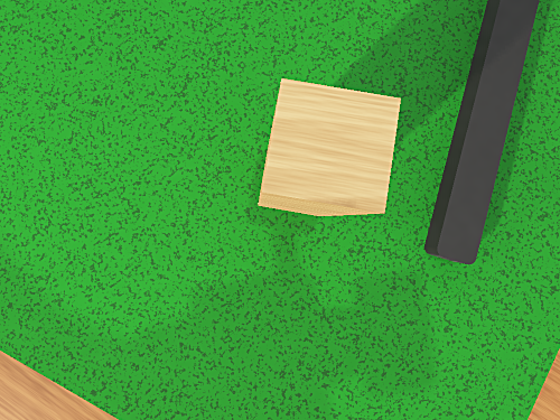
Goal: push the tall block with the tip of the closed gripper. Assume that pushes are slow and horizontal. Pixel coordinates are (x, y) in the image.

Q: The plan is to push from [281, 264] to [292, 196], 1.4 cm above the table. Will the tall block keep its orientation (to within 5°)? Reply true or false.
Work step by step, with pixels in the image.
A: In the image, it goes mostly up.
The center of mass is at [306, 168]. Projected to the push's height, it's at [296, 178].
The push's line passes through the center of mass.
Pushing up, through the center of mass, slides it with almost no turn.
Answer: true
